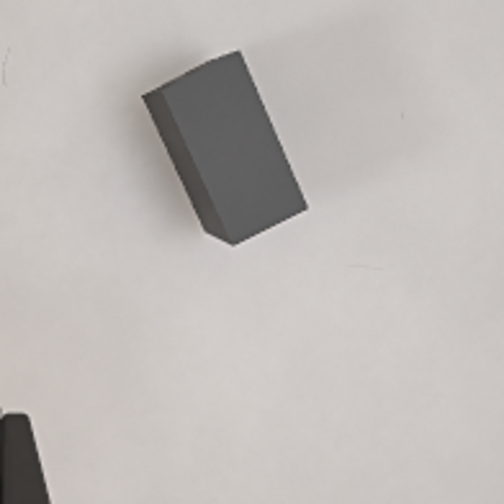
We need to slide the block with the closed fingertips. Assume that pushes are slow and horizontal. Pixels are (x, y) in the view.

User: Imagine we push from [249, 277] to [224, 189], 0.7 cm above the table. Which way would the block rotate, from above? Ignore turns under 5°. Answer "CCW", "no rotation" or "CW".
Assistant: no rotation
